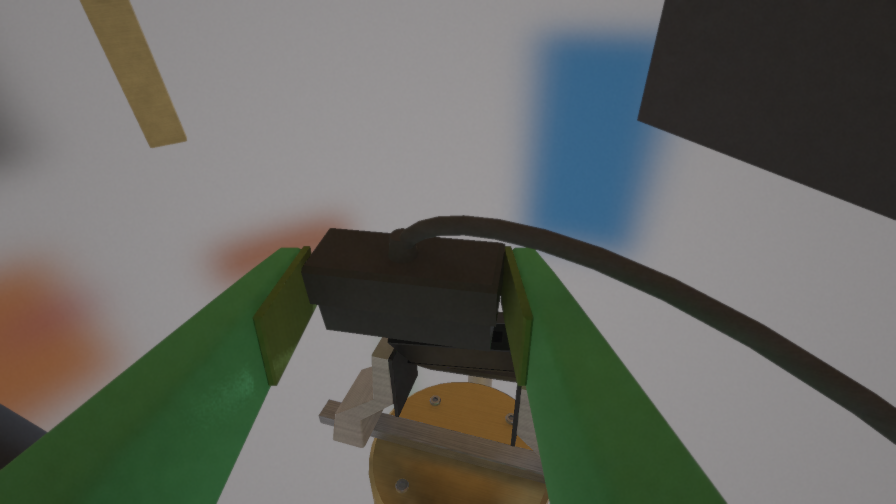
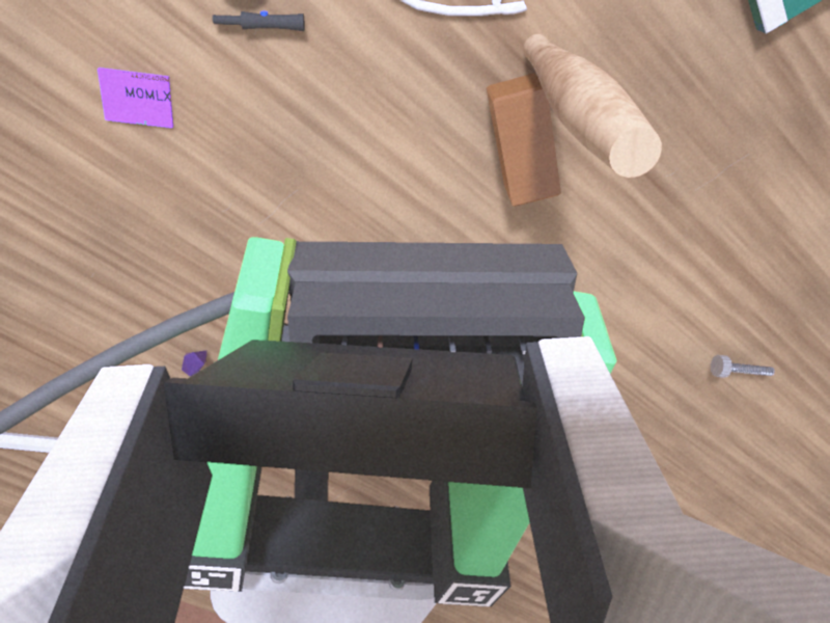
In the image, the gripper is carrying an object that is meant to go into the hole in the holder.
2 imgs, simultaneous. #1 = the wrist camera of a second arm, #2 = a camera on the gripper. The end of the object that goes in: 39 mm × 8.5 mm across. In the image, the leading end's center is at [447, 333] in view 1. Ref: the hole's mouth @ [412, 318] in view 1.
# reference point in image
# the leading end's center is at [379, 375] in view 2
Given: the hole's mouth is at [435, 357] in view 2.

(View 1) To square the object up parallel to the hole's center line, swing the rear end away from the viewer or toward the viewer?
toward
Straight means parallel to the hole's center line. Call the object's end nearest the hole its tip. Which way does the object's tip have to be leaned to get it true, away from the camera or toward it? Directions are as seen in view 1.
Away
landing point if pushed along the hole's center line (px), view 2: [379, 337]
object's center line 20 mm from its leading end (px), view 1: [463, 353]
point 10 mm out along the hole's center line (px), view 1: [416, 341]
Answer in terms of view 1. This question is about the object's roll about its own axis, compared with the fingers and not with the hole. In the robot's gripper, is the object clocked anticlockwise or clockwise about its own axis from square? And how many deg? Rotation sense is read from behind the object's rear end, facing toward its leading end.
clockwise, 6°
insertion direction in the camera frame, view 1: [-0.05, -0.78, -0.62]
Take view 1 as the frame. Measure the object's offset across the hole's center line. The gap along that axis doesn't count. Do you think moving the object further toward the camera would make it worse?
No
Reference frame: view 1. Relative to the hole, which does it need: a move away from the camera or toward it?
toward
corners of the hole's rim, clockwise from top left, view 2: [311, 334], [560, 335], [551, 379], [314, 379]
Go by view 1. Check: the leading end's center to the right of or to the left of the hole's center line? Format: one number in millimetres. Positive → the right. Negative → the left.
+9.8
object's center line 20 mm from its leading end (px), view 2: [350, 424]
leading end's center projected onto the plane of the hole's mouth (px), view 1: [446, 312]
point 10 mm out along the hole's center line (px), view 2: [439, 398]
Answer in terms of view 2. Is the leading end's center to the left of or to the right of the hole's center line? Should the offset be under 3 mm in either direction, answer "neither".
left
